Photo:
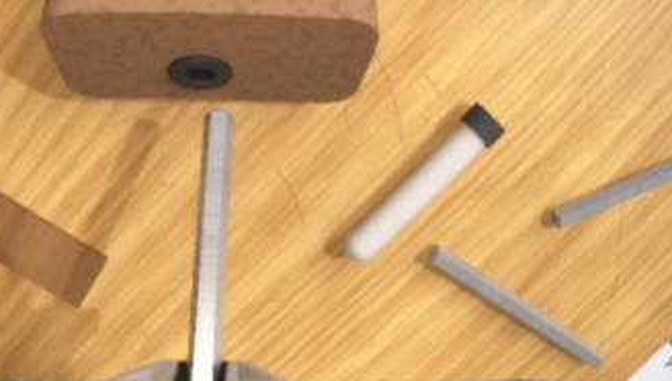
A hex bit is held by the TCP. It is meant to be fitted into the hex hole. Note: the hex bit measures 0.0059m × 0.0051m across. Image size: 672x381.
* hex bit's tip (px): (219, 114)
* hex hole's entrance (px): (199, 76)
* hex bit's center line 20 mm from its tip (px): (213, 214)
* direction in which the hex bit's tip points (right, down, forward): [0.05, -0.97, 0.25]
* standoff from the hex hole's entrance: 8 mm
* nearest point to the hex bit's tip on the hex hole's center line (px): (198, 111)
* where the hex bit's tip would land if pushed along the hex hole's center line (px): (221, 79)

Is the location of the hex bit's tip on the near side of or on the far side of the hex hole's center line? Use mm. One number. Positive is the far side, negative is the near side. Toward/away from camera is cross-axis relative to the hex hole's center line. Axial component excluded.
1

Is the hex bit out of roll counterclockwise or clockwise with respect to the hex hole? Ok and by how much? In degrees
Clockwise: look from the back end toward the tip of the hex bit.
Can't tell exactly from this view: somewhere between 18° clockwise and 14° counterclockwise. I'd look again from closer, or from another side.

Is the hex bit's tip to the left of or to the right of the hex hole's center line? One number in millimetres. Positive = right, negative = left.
4

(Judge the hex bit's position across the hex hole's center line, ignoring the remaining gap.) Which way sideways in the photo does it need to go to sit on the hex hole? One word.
left

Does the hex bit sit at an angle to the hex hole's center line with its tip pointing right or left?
right

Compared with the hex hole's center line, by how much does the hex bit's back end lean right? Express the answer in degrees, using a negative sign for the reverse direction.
-2
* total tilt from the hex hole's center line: 2°
